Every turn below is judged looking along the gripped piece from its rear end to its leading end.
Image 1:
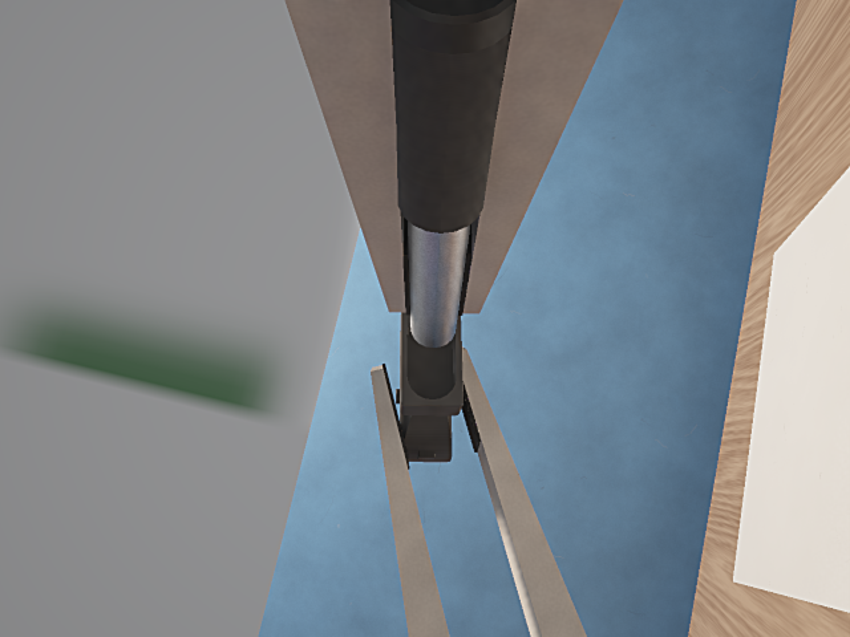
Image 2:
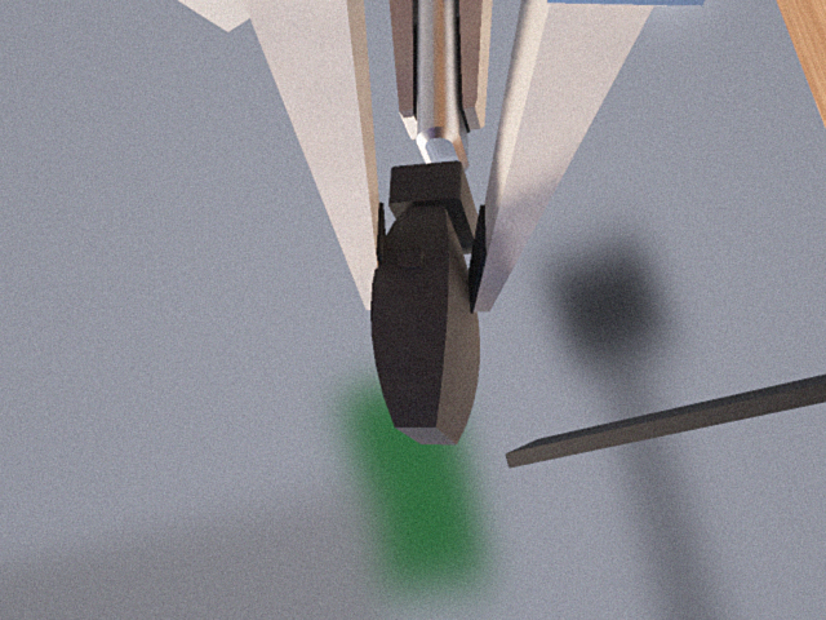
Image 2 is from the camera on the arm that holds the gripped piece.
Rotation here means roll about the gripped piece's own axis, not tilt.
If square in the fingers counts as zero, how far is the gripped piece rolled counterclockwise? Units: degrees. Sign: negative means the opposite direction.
14
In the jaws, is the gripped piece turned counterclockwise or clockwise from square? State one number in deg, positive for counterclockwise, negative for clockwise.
14
